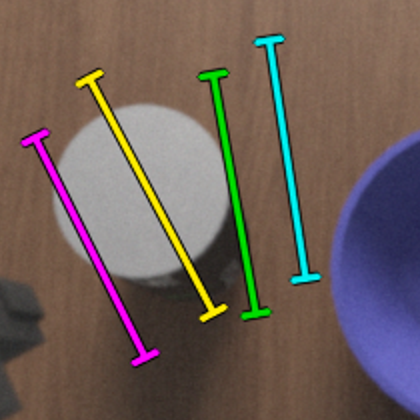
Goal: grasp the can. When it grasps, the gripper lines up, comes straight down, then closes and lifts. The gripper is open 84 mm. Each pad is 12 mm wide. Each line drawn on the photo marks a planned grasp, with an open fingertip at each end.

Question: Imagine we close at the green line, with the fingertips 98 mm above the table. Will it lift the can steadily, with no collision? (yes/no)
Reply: no
